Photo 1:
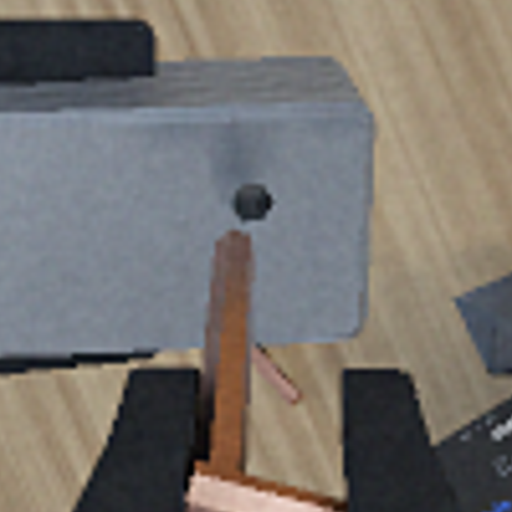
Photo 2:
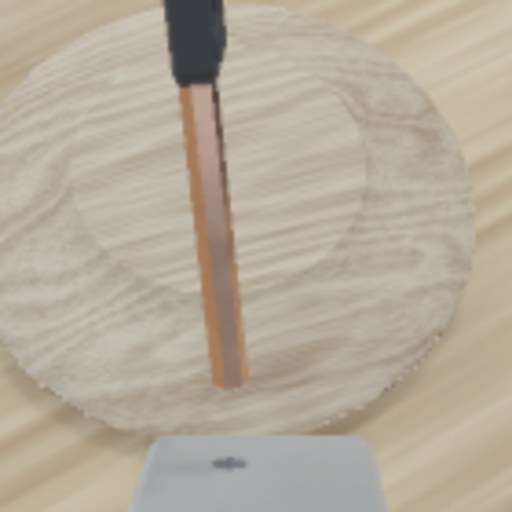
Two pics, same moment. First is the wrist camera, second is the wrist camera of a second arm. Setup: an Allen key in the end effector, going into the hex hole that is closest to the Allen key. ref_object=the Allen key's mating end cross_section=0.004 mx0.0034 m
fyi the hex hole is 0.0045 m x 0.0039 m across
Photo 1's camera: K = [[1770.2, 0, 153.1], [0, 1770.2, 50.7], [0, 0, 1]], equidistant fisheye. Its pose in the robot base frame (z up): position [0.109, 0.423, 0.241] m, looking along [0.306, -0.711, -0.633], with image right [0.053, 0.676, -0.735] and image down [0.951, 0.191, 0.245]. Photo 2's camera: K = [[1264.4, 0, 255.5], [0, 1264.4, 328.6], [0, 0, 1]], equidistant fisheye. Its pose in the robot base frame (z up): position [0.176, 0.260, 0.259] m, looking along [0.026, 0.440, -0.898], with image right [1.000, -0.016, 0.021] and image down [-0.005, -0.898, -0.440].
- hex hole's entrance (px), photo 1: (252, 203)
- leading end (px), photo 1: (235, 247)
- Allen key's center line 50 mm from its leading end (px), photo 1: (217, 483)
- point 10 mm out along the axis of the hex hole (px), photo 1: (266, 243)
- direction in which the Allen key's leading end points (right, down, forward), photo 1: [0.07, -0.21, 0.97]
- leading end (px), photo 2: (231, 383)
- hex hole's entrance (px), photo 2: (229, 463)
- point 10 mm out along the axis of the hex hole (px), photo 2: (229, 375)
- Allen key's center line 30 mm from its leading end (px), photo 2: (200, 104)
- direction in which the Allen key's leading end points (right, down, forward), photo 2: [0.10, 0.93, 0.34]
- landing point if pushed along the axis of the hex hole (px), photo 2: (231, 471)
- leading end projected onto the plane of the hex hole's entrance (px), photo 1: (222, 207)

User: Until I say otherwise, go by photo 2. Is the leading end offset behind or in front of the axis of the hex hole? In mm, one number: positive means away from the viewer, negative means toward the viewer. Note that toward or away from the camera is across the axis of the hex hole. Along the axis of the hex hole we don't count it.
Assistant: -2.9

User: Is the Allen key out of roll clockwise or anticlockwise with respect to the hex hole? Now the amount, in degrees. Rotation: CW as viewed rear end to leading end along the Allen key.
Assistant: Can't tell exactly from this view: somewhere between 39° clockwise and 9° clockwise. I'd look again from closer, or from another side.

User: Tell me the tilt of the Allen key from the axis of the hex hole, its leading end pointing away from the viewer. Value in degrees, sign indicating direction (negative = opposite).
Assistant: 9
